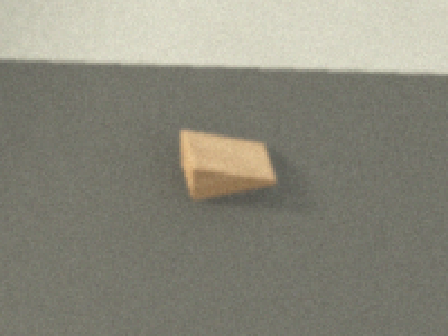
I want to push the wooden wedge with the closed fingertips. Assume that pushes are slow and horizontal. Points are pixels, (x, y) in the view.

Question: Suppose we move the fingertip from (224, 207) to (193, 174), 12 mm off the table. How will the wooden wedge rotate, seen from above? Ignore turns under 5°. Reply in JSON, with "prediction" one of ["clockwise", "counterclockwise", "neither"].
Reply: {"prediction": "clockwise"}
